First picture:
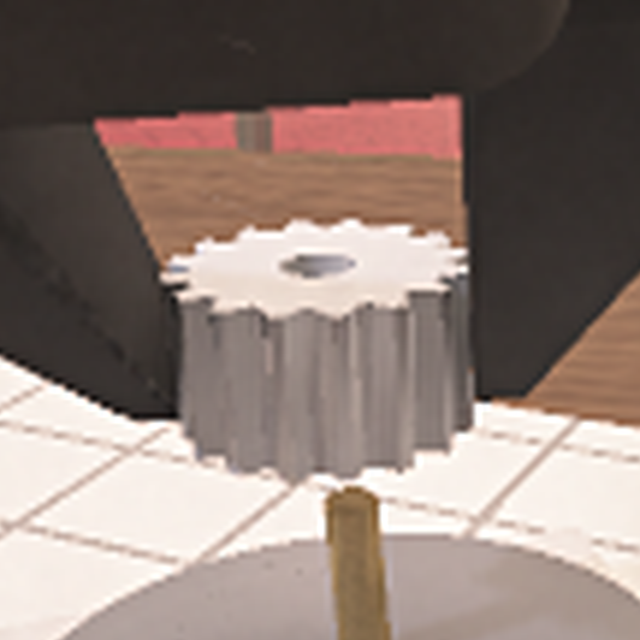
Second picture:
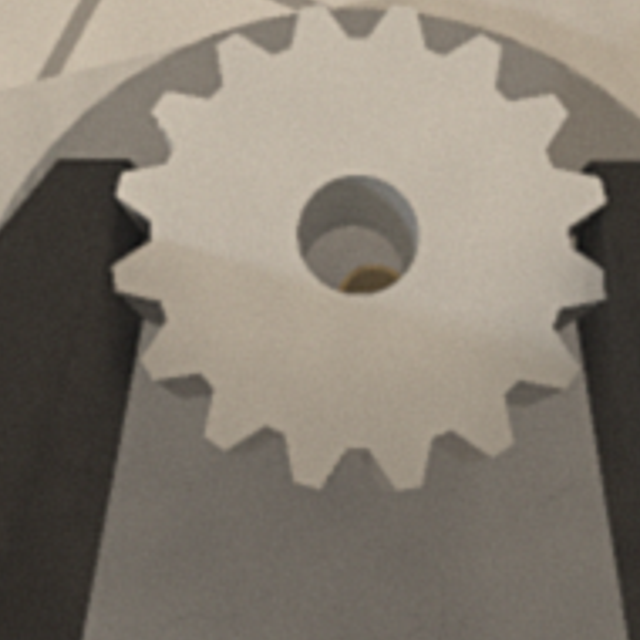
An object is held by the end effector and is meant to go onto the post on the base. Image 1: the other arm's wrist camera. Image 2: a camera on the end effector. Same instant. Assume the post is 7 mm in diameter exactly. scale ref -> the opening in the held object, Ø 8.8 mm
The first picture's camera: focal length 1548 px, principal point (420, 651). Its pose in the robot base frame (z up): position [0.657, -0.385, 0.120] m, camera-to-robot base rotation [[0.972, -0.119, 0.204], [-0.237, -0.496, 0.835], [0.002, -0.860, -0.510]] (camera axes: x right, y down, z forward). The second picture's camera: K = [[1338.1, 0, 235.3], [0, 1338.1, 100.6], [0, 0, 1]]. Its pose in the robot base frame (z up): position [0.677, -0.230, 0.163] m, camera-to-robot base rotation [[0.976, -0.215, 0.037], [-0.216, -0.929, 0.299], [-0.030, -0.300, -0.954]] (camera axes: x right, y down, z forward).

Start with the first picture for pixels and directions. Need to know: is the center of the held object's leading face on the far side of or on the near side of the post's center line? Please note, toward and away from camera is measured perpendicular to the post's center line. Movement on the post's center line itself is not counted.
Far side

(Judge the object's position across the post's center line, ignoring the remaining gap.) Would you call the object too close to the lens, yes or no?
No

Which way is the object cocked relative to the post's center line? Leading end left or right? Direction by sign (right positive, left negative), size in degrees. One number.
-2

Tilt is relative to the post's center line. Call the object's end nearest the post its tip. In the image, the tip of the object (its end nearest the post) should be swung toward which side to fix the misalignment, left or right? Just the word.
right
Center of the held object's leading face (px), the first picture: (327, 421)
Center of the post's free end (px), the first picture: (350, 496)
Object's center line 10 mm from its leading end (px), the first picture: (322, 343)
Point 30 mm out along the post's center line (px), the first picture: (325, 260)
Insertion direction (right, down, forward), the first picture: [0.07, 0.85, 0.52]
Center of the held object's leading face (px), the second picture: (352, 276)
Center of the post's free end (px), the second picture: (373, 299)
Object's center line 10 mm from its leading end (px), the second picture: (355, 256)
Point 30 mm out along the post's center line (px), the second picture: (372, 240)
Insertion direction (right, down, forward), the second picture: [0.10, 0.28, 0.95]
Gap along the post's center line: 10.0 mm
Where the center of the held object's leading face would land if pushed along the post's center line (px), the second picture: (354, 293)
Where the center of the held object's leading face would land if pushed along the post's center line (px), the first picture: (335, 495)

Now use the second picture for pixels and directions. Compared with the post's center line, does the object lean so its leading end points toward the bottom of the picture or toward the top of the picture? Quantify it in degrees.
0°

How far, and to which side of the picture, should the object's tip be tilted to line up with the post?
2° to the right
